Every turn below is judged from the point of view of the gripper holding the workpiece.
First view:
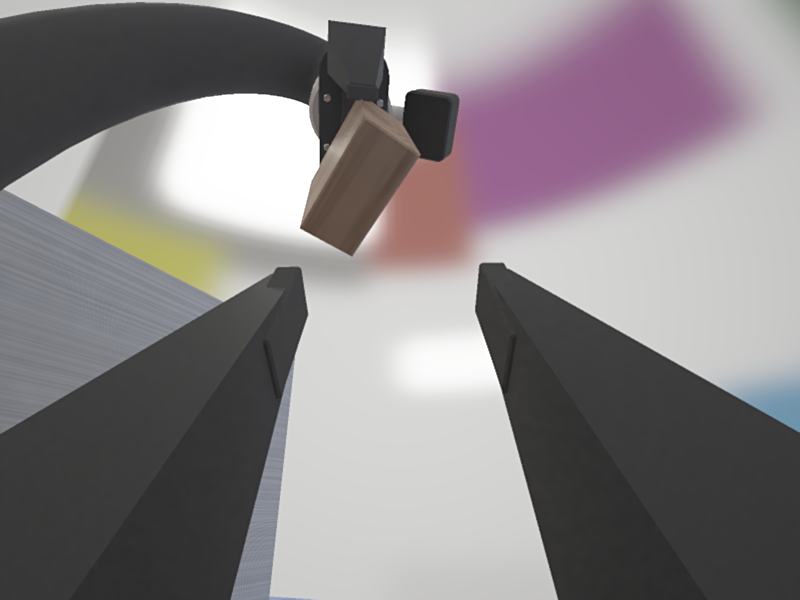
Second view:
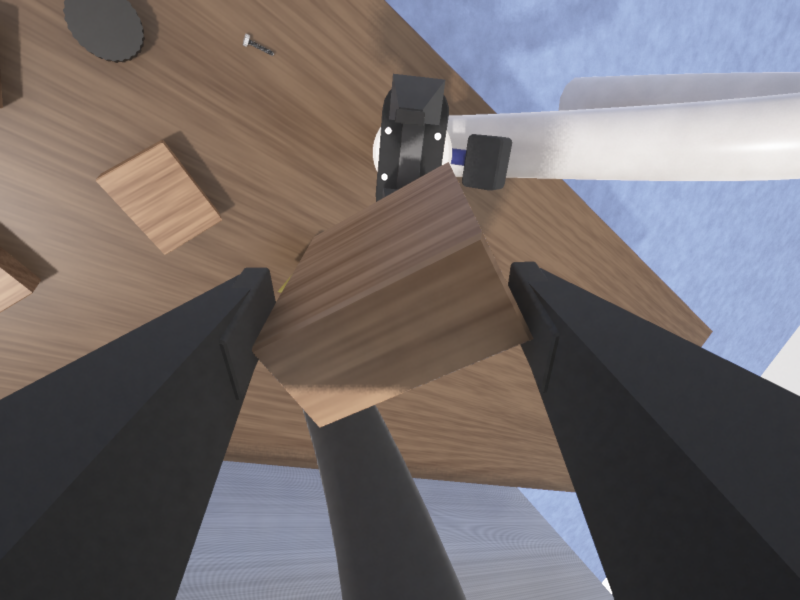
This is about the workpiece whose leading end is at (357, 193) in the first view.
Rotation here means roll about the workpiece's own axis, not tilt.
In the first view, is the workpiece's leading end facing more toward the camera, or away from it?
Toward
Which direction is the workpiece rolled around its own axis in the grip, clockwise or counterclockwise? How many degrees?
Counterclockwise, 28°
